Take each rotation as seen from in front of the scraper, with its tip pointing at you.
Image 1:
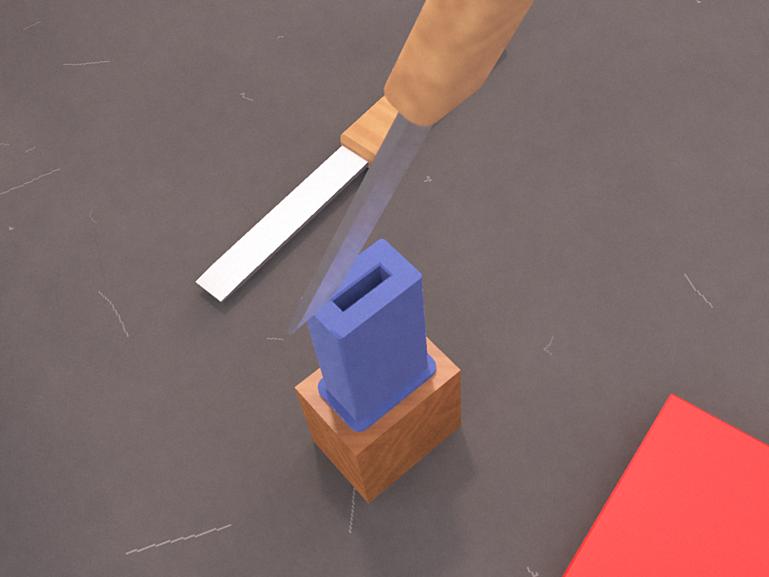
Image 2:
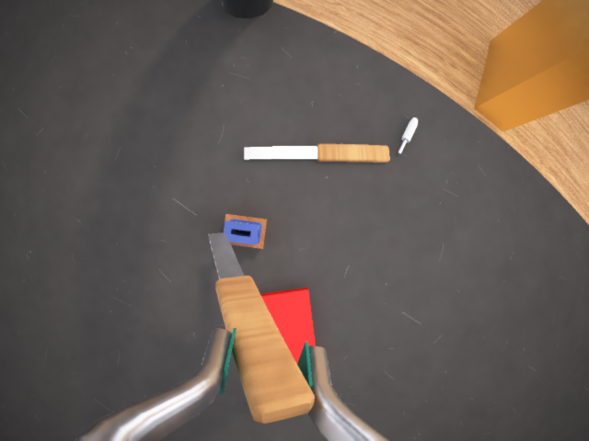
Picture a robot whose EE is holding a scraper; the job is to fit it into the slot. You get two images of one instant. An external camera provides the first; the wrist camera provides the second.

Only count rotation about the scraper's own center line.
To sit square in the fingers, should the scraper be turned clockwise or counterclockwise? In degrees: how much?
13.0 degrees counterclockwise
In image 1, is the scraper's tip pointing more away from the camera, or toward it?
away
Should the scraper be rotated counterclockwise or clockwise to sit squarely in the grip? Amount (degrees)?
13.0 degrees counterclockwise
